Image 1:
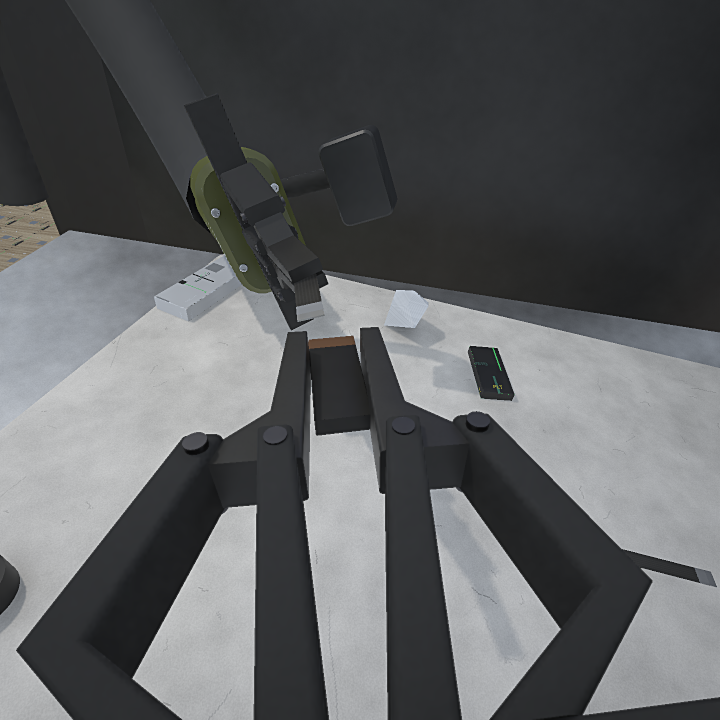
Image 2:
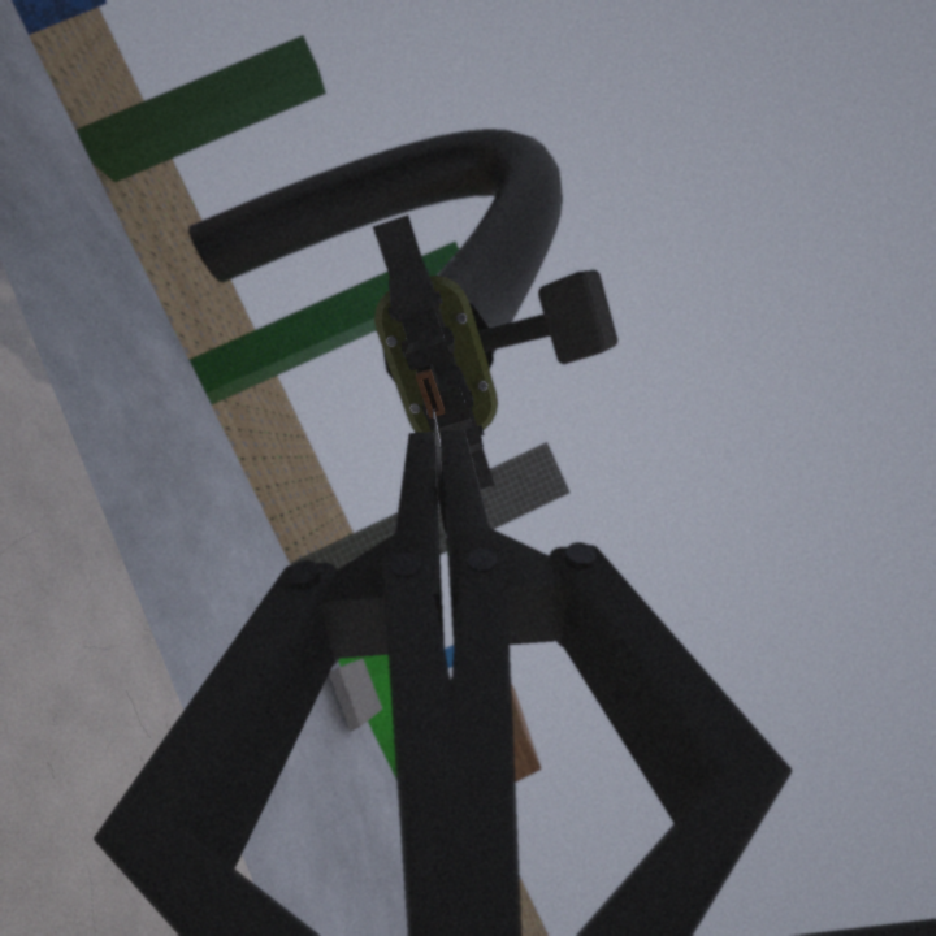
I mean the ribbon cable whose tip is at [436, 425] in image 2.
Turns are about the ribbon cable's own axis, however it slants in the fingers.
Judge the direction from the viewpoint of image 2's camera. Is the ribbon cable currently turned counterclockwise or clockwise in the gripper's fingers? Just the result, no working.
Counterclockwise
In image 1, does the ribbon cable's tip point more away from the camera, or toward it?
Toward
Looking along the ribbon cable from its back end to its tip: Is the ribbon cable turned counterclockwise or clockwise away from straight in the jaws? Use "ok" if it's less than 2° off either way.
Counterclockwise
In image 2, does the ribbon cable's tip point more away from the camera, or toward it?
Away
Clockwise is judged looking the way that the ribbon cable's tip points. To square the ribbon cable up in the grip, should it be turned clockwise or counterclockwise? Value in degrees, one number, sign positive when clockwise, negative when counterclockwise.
7
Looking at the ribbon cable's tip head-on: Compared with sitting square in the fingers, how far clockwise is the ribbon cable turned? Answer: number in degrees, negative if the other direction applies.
7
